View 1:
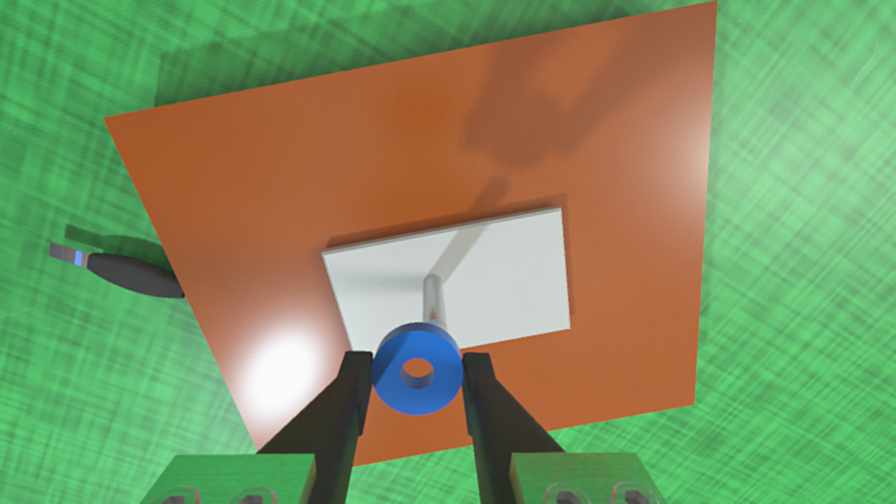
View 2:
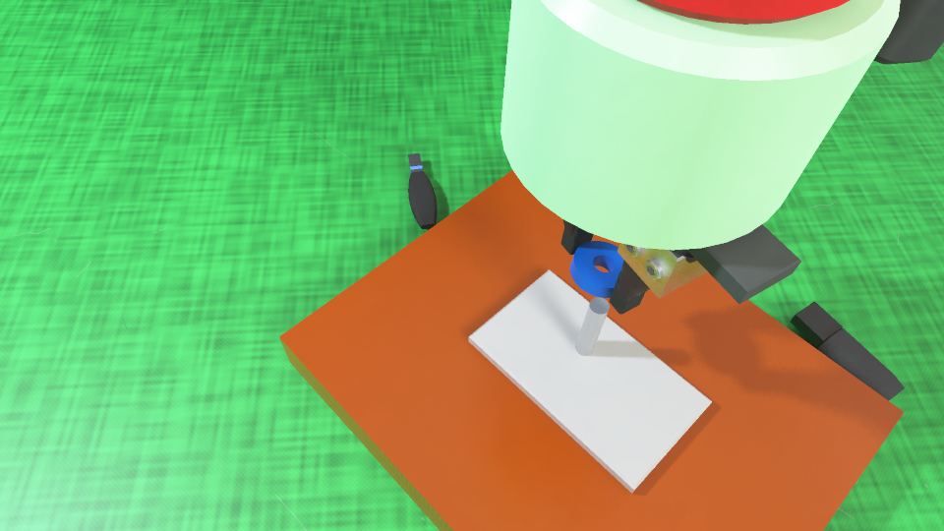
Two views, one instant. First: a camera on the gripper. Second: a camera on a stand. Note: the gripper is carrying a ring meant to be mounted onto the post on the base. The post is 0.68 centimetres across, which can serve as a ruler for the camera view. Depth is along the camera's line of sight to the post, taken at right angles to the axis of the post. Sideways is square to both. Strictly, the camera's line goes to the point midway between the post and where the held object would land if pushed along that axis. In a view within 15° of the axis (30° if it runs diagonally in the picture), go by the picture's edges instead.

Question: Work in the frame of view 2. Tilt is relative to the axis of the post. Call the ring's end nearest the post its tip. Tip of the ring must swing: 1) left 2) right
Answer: 2

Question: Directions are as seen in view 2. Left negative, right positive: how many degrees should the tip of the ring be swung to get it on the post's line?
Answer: 4°

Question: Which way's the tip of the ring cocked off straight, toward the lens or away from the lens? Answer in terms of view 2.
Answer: Toward

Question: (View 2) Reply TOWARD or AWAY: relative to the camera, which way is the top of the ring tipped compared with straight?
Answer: AWAY

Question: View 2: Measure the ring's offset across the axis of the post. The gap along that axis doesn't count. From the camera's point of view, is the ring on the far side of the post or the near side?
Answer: The far side

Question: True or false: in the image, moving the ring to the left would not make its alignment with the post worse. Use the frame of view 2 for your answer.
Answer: False
